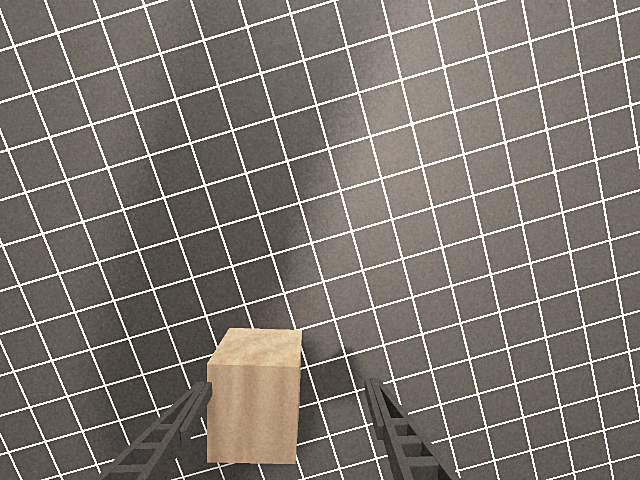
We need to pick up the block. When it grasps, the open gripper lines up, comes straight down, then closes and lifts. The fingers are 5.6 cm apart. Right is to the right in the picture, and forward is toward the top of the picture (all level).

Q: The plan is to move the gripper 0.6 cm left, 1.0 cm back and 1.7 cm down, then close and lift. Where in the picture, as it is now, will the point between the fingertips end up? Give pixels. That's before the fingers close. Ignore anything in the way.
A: (278, 385)

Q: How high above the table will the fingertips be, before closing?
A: 2.0 cm

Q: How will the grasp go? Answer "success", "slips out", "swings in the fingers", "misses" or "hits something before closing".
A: success

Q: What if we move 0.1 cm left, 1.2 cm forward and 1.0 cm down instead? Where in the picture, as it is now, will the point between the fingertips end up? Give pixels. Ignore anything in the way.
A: (288, 344)
